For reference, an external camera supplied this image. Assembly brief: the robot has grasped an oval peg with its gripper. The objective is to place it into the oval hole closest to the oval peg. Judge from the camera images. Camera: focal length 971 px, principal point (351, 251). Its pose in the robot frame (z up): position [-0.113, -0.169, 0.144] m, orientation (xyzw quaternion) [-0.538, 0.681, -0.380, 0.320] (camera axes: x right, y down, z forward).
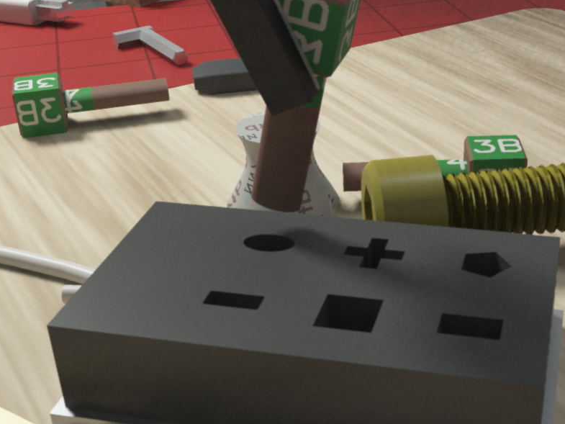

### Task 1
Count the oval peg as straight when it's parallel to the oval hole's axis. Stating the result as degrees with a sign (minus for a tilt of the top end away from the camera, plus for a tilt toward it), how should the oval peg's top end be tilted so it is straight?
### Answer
-5°

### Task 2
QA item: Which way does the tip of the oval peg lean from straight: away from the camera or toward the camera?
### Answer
The tip leans 5° away from the camera.

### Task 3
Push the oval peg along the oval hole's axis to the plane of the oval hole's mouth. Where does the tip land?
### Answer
(277, 226)

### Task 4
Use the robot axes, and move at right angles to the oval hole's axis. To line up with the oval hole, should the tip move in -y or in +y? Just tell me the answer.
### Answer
+y

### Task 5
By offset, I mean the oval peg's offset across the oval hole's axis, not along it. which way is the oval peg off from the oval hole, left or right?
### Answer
right

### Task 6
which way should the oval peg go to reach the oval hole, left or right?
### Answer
left

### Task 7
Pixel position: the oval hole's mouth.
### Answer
(268, 242)

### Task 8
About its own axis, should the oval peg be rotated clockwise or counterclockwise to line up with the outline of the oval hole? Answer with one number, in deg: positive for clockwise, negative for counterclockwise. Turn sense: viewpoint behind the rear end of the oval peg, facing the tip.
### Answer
0

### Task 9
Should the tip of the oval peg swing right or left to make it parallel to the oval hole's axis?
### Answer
right

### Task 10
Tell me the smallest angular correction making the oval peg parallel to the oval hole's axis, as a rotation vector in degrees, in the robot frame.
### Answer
[-12, 6, 0]

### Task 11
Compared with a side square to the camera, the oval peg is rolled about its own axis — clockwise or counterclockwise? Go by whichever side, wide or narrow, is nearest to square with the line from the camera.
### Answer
clockwise

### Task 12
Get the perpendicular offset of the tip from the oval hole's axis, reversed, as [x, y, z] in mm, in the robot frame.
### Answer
[-7.6, 3.3, 0.0]

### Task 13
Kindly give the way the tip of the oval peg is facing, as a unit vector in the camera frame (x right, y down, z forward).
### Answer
[-0.20, 0.81, 0.55]

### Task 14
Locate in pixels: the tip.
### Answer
(275, 201)

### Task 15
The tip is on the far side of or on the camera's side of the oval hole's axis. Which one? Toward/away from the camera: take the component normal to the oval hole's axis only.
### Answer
far side

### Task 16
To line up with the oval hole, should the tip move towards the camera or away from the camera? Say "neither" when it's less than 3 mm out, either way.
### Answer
towards

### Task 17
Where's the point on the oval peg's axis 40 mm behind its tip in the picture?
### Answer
(303, 50)
